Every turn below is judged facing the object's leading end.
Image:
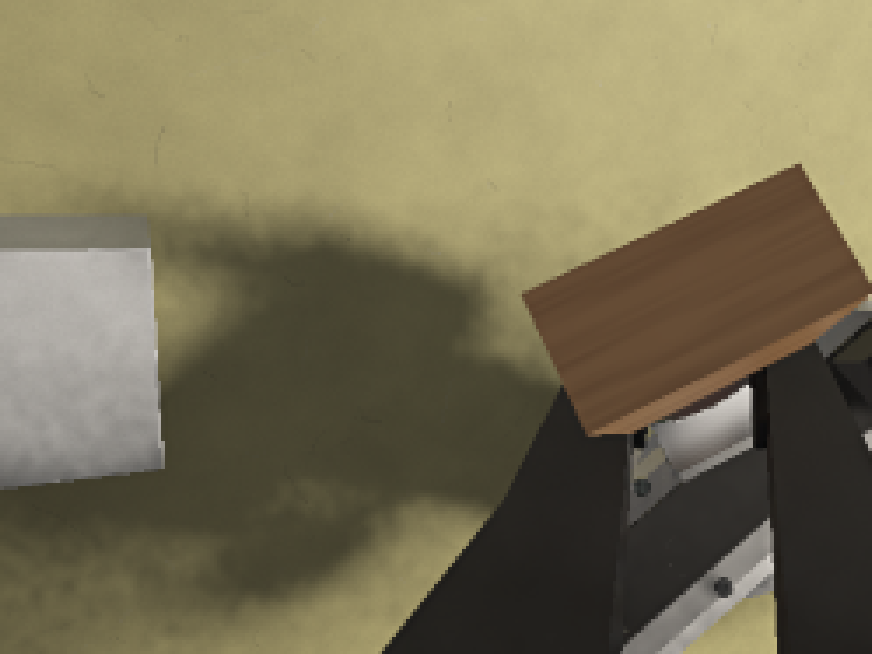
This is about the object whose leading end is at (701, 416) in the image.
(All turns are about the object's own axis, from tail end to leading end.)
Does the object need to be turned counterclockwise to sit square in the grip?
yes
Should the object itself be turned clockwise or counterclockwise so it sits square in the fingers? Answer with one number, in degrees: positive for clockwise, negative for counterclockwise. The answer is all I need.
-27
